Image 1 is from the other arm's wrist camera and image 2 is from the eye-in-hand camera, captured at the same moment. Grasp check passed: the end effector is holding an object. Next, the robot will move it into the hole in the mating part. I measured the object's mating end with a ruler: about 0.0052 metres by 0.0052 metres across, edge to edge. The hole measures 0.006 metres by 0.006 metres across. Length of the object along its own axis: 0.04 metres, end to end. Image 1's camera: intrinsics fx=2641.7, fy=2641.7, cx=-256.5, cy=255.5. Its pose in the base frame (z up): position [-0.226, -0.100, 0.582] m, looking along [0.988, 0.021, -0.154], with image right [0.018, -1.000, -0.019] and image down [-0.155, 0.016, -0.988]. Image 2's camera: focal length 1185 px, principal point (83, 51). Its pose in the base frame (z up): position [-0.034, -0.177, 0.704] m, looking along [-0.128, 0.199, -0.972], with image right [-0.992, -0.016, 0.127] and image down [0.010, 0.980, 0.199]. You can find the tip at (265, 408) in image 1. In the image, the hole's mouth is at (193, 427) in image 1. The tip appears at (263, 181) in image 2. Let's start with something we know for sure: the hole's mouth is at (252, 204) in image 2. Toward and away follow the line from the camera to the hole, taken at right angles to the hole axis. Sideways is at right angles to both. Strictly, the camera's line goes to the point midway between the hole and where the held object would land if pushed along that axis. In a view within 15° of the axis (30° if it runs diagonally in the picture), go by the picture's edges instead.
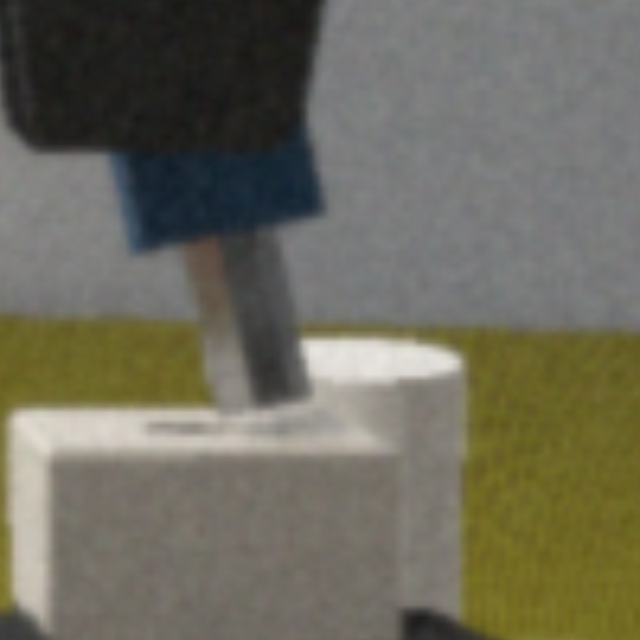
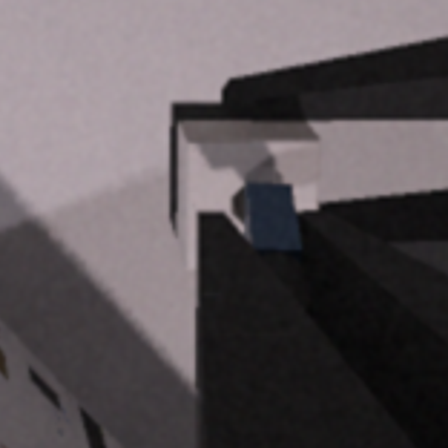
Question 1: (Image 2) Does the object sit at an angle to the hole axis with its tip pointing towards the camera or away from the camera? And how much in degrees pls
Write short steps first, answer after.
Tip at (263, 181)
20 mm back along its center line: (271, 258)
If it were straight, that would be at (291, 229)
The difference has a component of 18.0 px away from the camera
At about 7.63 px/mm, that's 18.0 / 7.63 = 2.4 mm
Its rear end leans asin(2.4 / 20) = 7° that way, so its tip points towards the camera
=> towards, 7°

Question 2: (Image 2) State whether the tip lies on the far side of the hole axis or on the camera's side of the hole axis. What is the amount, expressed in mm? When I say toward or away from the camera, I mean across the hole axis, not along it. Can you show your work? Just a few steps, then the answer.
Image 2: tip at (263, 181), hole at (252, 204)
Image 1: tip at (265, 408), hole at (193, 427)
Let g be the gap along the axis, d the offset away from image 2's camera, and s the offset to the right in image 2
s ≈ 2.9 mm
In image 2 it looks -2.2 mm out along the axis: 0.35 g + 0.94 d - 0.02 s = -2.2
In image 1 it looks 1.1 mm out along the axis: 0.99 g - 0.07 d - 0.09 s = 1.1
Solving: g = 1.2 mm, d = -2.7 mm
=> camera's side, 2.7 mm

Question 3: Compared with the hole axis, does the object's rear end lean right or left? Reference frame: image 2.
left
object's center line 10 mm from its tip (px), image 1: (227, 236)
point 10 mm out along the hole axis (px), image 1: (194, 252)
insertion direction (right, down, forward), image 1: [0.01, 1.00, 0.05]
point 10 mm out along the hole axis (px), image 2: (264, 228)
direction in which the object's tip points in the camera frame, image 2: [0.09, -0.38, 0.92]
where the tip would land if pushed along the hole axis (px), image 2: (261, 178)
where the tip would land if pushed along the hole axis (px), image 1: (265, 429)

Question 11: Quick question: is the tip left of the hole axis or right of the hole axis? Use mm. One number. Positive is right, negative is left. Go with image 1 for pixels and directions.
4.0

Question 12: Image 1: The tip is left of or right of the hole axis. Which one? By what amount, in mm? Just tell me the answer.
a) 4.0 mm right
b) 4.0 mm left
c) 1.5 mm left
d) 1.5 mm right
a

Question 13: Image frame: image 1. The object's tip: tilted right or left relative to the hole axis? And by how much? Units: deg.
right, 12°

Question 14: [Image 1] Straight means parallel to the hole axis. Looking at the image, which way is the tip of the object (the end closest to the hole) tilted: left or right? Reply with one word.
right
